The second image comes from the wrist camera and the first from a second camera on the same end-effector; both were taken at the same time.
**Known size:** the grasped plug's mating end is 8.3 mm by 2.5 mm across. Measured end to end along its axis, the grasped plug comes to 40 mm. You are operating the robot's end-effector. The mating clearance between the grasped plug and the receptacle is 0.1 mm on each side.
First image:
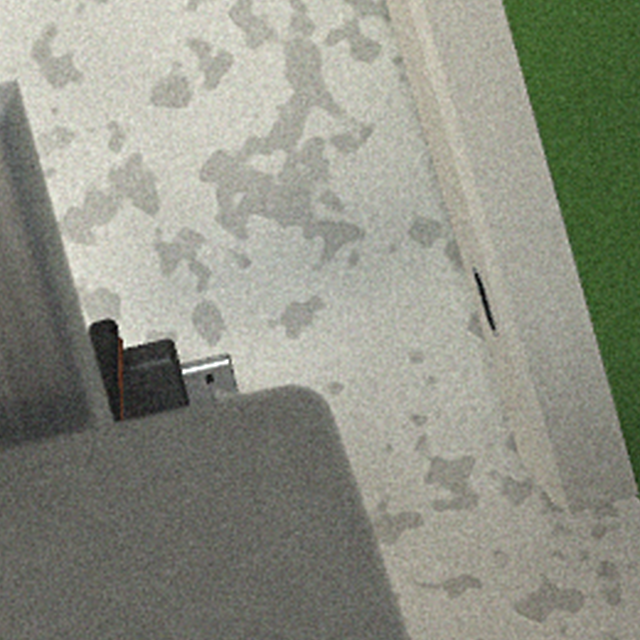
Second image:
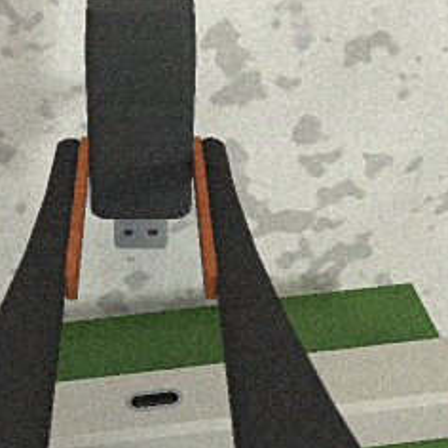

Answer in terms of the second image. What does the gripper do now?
Swing the grasped plug's back end 4 degrees to the left and 2 degrees nearer to the camera, pivoting on its tip. Roll it 5 degrees anticlockwise, as seen from its back end. Then slide it straight in.
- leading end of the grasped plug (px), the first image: x=235, y=380
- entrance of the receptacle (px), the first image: x=485, y=302
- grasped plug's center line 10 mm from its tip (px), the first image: x=164, y=396
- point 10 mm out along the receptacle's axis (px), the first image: x=414, y=324
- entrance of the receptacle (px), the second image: x=154, y=399
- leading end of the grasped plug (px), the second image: x=140, y=245
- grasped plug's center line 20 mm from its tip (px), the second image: x=140, y=132
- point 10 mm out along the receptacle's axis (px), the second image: x=151, y=360
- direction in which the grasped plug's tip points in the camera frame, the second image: [0.01, 0.85, 0.53]
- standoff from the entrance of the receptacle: 35 mm
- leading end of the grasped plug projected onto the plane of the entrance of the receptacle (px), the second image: x=154, y=399
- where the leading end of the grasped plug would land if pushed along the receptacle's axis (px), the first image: x=485, y=302
